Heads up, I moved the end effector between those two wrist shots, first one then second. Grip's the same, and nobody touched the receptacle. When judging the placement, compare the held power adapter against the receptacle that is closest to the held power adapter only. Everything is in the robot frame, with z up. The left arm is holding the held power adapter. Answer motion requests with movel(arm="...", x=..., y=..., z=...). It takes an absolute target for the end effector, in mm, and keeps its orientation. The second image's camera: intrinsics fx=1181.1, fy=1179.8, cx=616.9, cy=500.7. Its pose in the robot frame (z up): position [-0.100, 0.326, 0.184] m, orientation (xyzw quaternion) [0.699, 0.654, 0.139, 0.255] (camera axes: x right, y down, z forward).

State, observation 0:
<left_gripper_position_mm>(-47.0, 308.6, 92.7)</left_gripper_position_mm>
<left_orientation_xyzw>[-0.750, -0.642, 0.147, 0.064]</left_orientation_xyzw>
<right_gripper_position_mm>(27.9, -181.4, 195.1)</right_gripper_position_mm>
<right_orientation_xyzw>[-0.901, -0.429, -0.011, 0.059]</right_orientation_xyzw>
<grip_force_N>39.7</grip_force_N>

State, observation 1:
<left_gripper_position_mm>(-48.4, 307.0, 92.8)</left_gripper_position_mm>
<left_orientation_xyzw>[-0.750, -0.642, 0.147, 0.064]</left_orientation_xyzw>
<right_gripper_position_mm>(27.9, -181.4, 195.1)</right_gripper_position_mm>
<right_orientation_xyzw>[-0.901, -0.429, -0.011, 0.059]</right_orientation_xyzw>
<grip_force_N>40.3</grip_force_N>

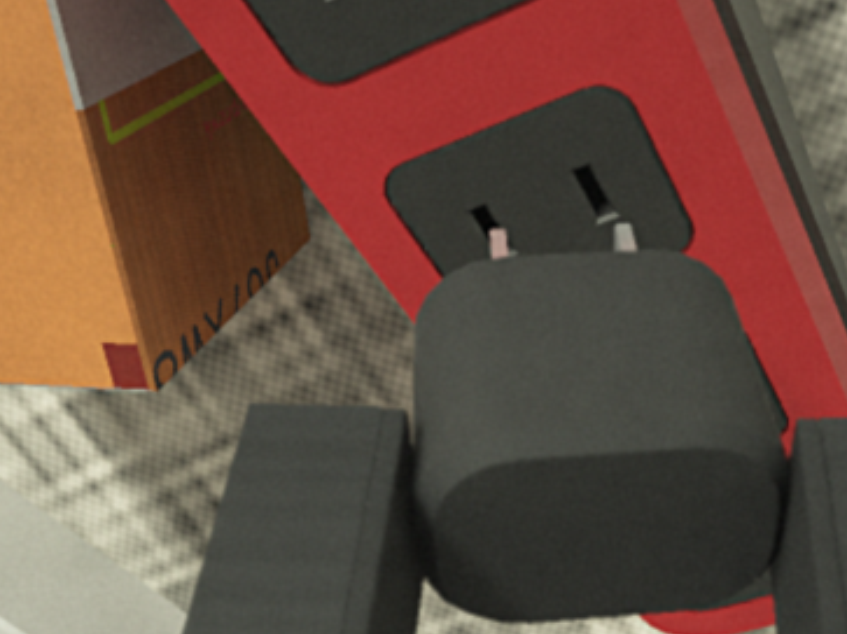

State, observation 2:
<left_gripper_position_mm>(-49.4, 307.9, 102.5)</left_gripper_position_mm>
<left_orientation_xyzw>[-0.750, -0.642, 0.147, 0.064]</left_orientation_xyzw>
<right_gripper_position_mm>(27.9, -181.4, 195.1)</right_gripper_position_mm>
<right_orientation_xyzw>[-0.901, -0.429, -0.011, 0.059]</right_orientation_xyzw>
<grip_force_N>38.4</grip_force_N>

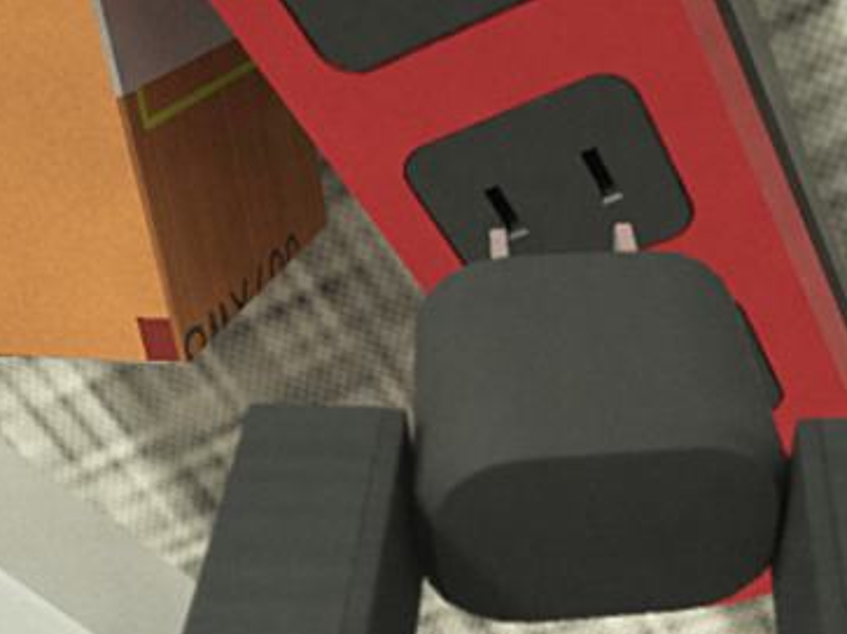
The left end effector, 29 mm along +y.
movel(arm="left", x=-49.4, y=336.9, z=102.5)
